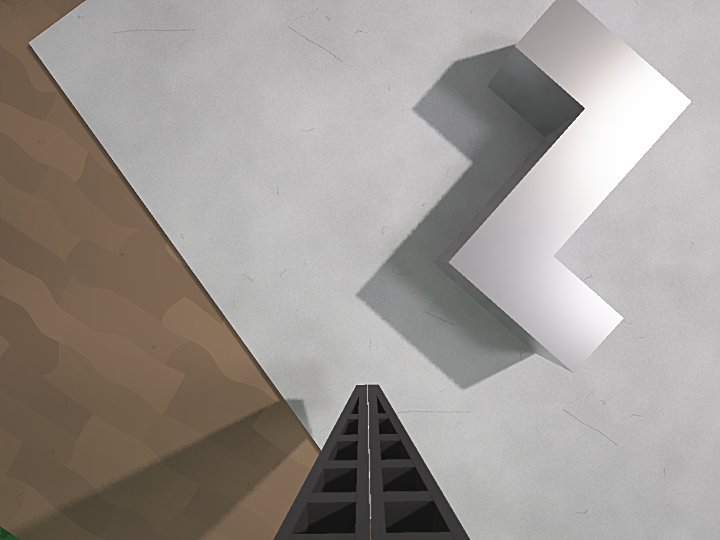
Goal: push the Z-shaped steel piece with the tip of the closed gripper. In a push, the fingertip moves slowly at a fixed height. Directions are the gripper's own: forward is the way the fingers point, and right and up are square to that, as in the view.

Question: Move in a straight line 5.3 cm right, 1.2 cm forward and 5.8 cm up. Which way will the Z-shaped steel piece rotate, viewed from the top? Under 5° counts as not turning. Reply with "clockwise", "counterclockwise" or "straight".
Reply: straight
